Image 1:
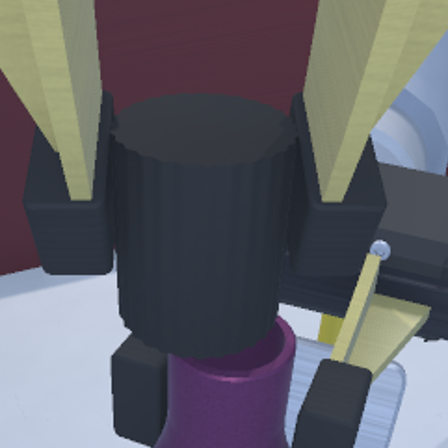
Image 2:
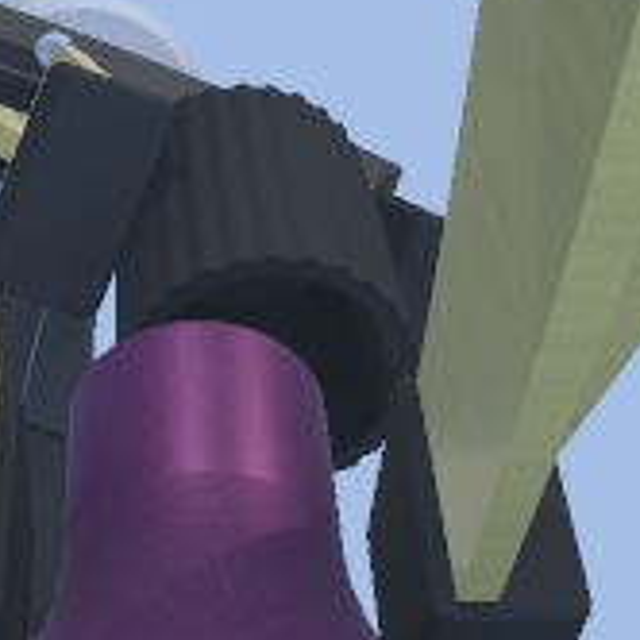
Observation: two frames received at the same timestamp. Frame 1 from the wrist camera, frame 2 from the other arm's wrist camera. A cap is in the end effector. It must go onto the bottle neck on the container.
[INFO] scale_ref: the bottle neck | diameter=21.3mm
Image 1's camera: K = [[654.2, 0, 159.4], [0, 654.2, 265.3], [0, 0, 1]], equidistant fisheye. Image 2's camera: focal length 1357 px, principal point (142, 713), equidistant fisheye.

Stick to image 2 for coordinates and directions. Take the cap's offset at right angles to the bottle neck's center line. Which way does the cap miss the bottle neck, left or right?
right
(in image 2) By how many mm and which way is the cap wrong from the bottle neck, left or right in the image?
6.3 mm right
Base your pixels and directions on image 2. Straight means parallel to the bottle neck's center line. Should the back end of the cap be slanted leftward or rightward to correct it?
It should be slanted rightward.
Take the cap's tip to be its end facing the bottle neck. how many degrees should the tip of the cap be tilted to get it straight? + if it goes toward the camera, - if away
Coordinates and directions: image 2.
-2°
